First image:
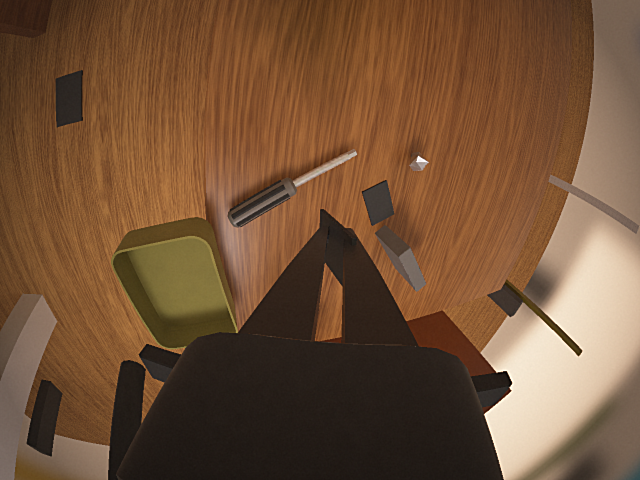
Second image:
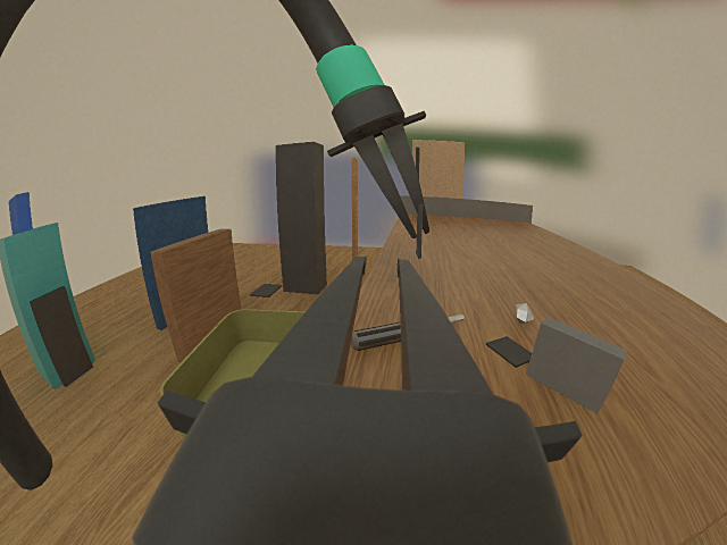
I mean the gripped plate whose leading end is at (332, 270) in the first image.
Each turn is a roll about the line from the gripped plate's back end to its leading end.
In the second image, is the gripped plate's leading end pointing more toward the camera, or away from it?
toward

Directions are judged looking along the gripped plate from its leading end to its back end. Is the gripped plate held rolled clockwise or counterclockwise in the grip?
clockwise
